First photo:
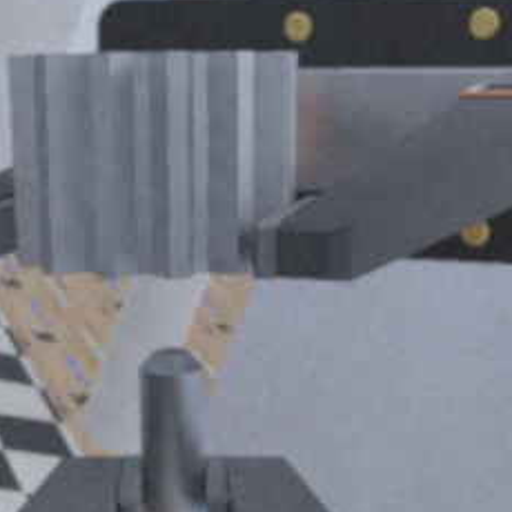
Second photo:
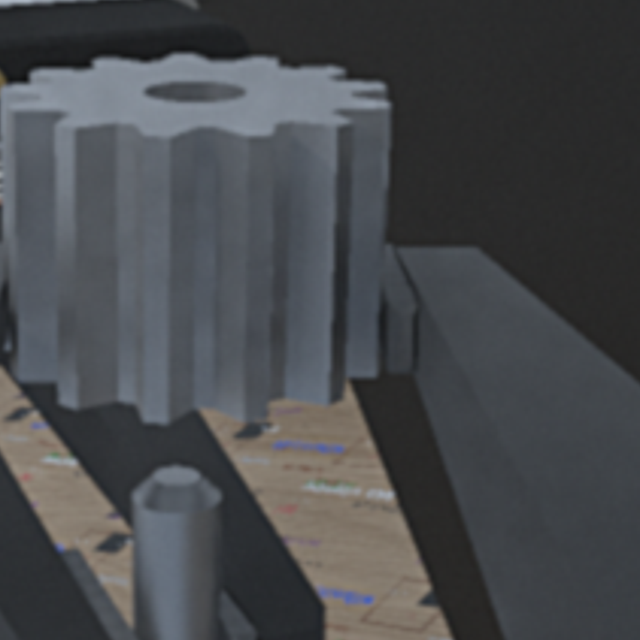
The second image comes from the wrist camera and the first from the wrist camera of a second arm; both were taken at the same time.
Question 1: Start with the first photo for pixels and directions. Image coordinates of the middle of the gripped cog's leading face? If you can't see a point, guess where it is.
(155, 258)
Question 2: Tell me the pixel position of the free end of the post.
(170, 351)
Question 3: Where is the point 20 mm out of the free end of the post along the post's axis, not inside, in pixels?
(166, 169)
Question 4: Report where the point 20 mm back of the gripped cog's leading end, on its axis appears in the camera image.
(152, 67)
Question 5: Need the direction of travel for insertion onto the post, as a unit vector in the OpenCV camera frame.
[0.02, 0.96, 0.29]
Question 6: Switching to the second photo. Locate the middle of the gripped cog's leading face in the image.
(192, 350)
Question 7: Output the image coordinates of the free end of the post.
(176, 475)
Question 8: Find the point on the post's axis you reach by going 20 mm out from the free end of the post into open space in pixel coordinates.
(176, 238)
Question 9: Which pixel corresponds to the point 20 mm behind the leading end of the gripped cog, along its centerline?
(194, 108)
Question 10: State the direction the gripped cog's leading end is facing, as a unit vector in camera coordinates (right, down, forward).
[0.00, 0.97, 0.26]
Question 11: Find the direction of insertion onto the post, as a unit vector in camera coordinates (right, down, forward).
[0.01, 0.98, 0.22]
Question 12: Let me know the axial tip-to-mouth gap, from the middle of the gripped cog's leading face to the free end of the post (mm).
10.5 mm
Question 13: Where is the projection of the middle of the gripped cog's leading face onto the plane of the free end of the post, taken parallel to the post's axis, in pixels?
(192, 473)
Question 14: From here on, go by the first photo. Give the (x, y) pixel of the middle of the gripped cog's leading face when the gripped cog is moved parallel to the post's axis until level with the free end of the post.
(157, 352)
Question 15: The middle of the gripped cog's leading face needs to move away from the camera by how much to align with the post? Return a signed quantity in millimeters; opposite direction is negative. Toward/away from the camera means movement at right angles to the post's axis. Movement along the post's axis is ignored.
0.1
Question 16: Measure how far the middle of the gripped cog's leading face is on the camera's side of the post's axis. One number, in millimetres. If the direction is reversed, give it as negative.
0.1
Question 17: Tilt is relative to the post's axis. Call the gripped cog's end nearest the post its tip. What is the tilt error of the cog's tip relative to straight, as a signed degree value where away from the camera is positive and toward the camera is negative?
-2.3°
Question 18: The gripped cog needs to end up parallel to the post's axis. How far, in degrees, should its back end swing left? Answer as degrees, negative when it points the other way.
0.6
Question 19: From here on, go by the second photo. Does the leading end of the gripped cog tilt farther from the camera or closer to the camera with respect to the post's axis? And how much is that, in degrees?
Farther, 2.4°
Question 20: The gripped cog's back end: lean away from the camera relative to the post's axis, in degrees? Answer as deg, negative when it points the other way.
-2.4
